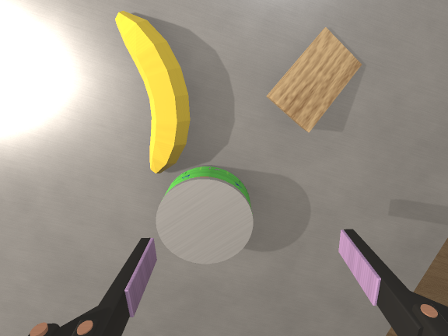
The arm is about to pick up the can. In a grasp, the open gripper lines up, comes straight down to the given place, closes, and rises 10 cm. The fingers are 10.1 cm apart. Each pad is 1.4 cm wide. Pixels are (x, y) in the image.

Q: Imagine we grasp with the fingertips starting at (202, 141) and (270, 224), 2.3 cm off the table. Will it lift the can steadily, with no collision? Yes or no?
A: No
